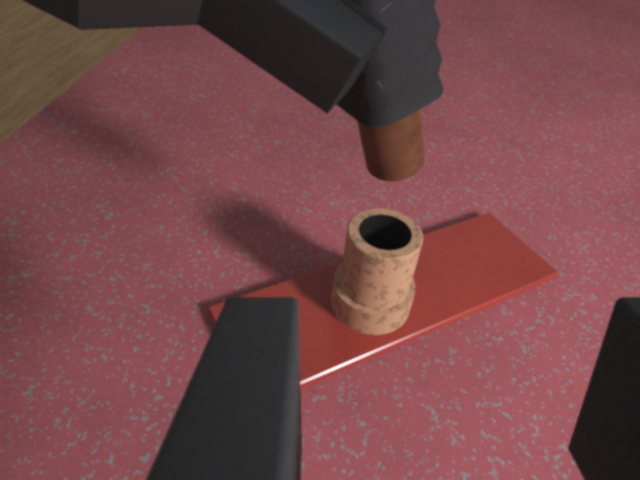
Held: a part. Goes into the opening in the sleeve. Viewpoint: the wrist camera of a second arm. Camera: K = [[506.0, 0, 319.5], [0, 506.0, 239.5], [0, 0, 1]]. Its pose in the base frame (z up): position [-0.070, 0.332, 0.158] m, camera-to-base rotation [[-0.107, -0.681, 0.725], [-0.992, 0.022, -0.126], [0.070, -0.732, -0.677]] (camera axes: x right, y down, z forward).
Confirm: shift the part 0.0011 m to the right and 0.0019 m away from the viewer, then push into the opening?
No. Swing the part's tail end 15.1° to the right and 8.8° away from the viewer, pivoting on its tip. Then make that move, and slide it straight in.

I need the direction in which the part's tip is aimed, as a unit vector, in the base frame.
[0.05, -0.30, -0.95]

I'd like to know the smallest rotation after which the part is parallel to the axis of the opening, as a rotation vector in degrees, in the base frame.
[17, 3, 0]

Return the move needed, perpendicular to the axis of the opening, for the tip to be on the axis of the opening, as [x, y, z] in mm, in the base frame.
[1.4, -1.7, 0.0]

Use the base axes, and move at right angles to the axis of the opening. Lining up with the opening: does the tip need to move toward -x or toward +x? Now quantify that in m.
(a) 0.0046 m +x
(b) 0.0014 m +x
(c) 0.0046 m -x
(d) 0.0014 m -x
b

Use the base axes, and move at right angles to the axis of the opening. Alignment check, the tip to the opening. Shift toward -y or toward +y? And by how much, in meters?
-y, 0.0017 m

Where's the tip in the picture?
[395, 162]

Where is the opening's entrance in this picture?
[385, 231]

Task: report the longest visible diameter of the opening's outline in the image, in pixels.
54 px

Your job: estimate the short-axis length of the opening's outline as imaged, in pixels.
35 px

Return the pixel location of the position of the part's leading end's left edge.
[368, 163]

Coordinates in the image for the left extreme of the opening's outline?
[359, 226]

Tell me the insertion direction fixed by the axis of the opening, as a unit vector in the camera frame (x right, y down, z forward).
[-0.07, 0.73, 0.68]

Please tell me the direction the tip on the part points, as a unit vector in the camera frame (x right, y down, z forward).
[0.22, 0.66, 0.72]

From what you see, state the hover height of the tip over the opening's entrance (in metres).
0.0247 m

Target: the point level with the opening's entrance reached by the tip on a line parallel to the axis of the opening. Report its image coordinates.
[380, 235]

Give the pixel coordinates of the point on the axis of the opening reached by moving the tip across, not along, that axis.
[400, 159]
